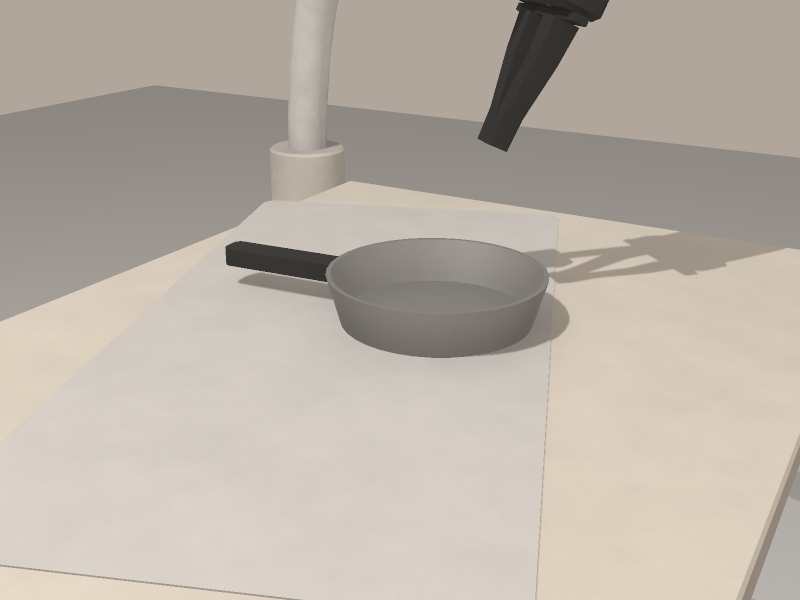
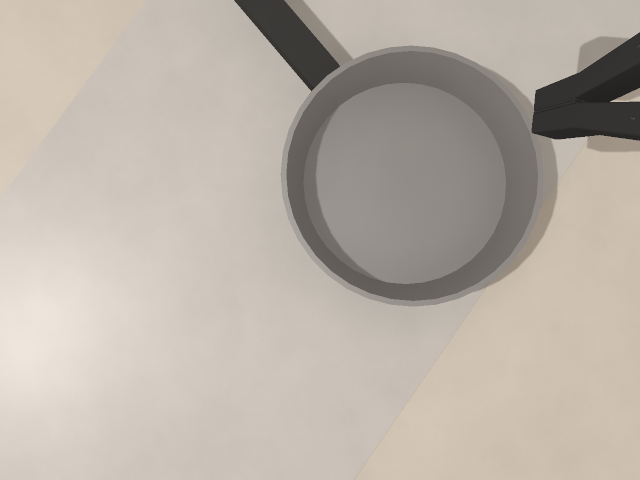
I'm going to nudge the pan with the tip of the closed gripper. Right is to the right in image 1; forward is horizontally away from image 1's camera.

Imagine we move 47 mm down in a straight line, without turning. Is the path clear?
Yes
